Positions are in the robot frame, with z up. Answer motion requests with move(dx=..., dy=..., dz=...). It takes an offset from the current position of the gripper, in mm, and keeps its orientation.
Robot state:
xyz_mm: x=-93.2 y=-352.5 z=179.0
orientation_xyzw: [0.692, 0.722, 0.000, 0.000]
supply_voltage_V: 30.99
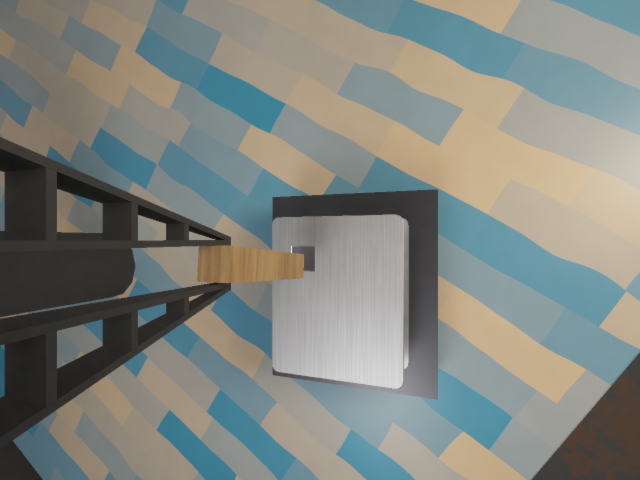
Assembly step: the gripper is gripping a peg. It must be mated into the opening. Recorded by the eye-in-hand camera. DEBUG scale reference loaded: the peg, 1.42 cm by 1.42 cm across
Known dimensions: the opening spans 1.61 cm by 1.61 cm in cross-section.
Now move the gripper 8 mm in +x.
move(dx=8.0, dy=0.0, dz=0.0)
